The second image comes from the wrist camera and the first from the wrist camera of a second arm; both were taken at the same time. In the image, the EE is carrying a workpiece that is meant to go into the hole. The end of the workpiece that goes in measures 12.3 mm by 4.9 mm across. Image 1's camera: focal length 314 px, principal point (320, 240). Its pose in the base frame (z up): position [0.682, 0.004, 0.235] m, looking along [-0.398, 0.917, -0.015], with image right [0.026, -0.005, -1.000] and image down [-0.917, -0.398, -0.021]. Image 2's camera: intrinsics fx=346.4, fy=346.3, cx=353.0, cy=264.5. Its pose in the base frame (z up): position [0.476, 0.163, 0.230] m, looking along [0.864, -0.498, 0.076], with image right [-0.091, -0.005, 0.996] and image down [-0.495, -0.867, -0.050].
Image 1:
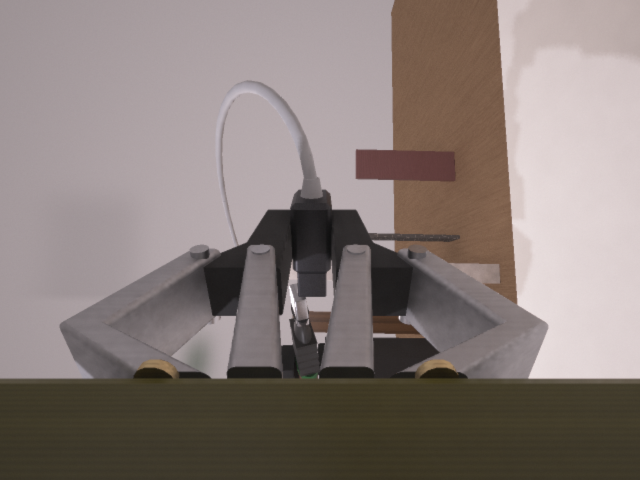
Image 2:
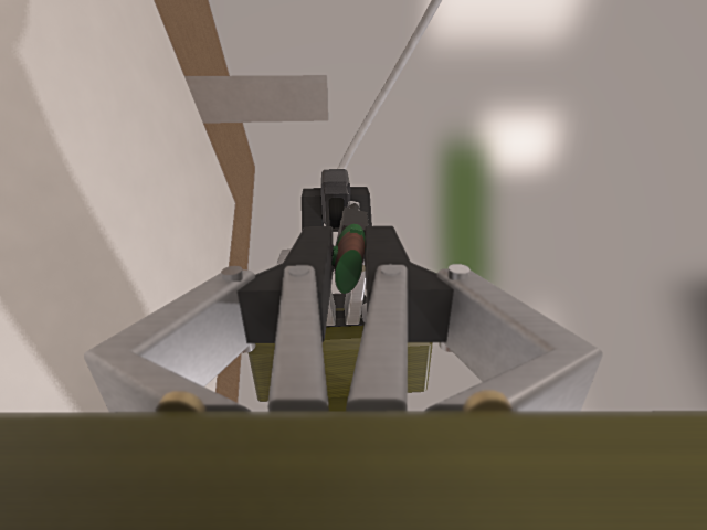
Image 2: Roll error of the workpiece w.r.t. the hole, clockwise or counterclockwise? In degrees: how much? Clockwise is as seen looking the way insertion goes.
clockwise, 14°
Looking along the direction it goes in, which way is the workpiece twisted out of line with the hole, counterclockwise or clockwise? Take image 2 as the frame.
It's twisted 14° clockwise out of line.
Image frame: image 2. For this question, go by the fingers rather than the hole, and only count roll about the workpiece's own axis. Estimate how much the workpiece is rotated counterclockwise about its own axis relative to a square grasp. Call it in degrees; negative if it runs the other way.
-14
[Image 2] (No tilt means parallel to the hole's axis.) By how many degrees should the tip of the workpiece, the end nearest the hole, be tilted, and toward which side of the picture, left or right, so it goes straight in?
4° to the left
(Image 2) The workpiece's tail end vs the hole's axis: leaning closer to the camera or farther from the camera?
closer
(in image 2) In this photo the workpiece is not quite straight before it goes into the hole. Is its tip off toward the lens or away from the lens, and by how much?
Away from the lens, 4°
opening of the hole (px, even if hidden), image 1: (312, 284)
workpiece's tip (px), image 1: (297, 291)
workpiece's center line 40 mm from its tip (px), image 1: (306, 364)
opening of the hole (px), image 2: (336, 213)
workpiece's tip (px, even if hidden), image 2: (351, 214)
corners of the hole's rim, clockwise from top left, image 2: (328, 197), (344, 197), (344, 227), (329, 228)
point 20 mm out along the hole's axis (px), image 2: (338, 232)
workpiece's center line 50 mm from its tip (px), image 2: (348, 268)
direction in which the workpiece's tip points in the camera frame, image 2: [0.01, -0.45, 0.89]
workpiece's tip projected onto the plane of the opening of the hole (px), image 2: (350, 211)
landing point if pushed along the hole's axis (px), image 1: (297, 284)
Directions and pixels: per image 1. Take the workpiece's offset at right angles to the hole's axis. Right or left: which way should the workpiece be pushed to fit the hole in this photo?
It should be pushed to the right.
